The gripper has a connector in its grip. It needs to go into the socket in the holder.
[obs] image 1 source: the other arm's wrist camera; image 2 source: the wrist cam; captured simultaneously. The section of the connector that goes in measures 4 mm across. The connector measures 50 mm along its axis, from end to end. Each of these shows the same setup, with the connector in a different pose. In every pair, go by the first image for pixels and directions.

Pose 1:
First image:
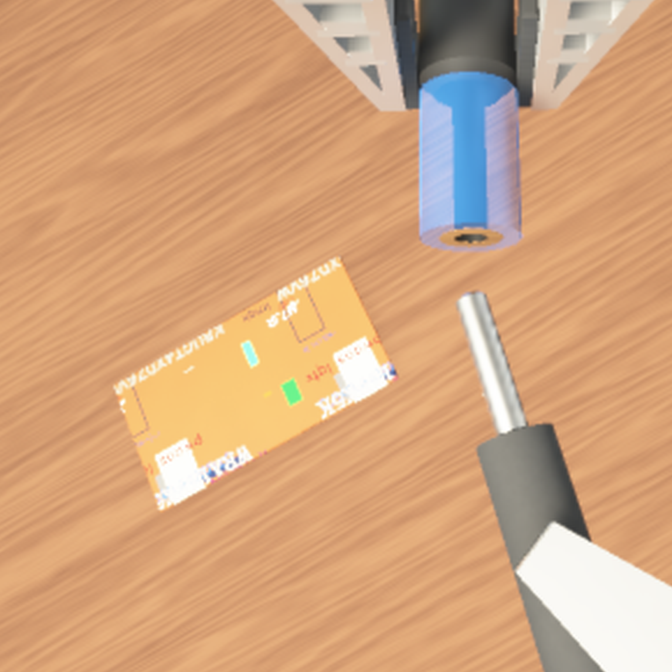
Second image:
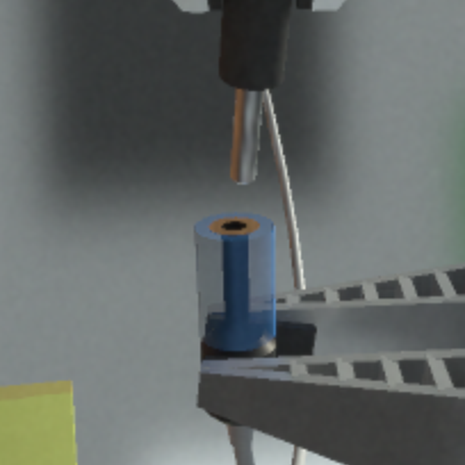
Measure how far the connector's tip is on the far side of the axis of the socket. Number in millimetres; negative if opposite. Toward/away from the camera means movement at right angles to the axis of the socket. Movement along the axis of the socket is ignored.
-1.5
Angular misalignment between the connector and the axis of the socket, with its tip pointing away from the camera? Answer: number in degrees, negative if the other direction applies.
6
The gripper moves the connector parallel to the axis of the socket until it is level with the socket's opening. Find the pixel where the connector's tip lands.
(468, 234)
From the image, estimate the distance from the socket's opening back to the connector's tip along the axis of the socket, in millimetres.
7.7

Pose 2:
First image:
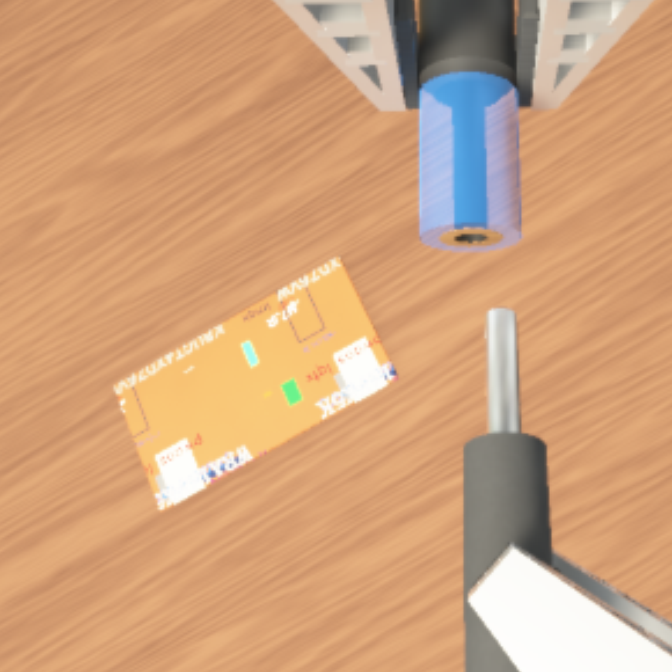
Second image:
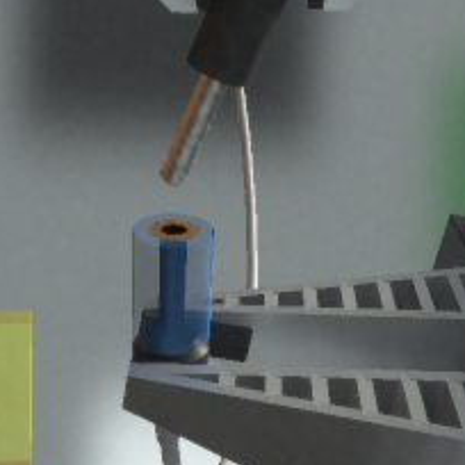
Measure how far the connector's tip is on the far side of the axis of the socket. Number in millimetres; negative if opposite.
0.5
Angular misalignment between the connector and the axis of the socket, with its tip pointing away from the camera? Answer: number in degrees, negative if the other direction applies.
20
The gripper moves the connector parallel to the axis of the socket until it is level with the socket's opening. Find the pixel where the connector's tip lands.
(498, 238)
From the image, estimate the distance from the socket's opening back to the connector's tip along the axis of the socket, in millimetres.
9.5

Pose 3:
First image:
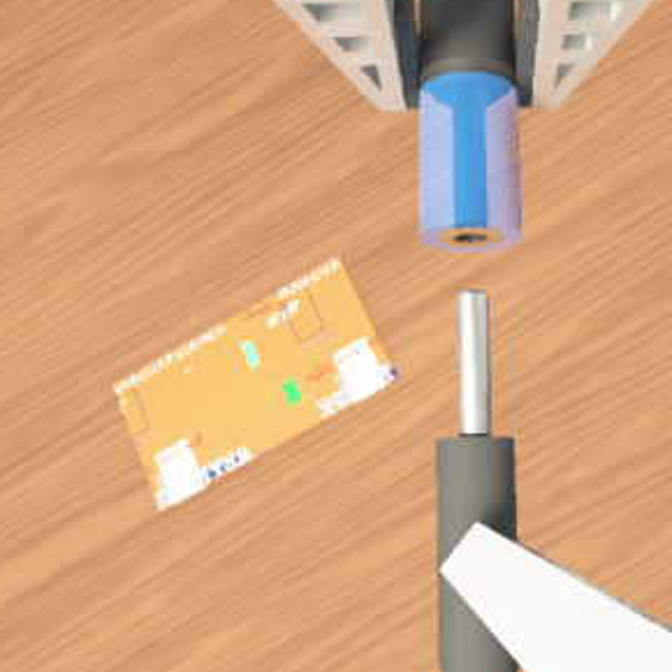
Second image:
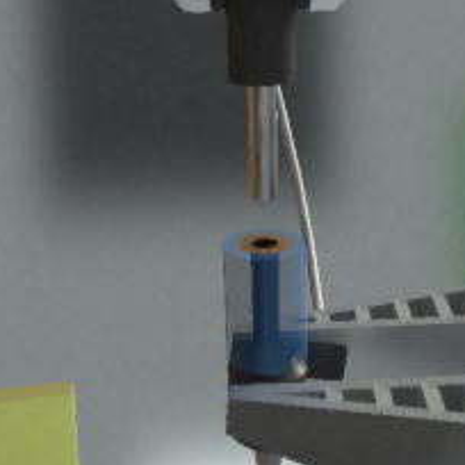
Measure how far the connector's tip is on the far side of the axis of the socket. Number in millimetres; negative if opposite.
0.0
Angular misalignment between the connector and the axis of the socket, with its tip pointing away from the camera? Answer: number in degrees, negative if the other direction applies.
0
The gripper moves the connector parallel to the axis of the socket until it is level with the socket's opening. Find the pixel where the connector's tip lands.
(471, 238)
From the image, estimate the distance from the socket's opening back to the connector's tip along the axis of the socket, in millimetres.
6.9

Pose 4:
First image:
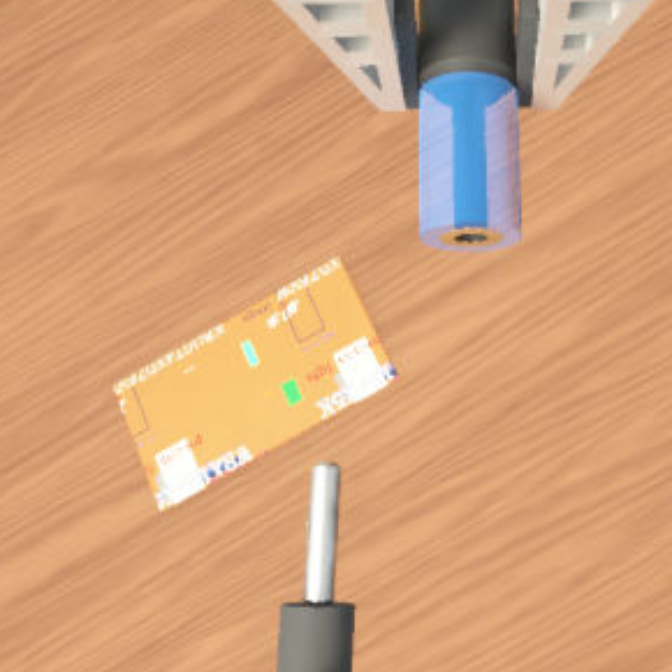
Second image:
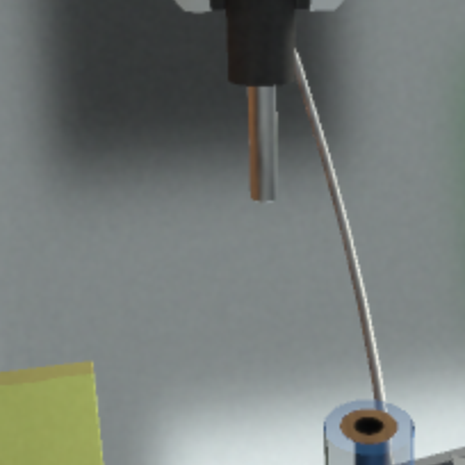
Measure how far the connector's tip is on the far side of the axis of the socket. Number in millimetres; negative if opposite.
14.9
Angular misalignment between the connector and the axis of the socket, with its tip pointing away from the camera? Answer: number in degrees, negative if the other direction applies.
2
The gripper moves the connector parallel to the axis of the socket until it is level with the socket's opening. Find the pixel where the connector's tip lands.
(328, 267)
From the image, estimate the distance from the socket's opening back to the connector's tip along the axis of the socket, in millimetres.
26.7
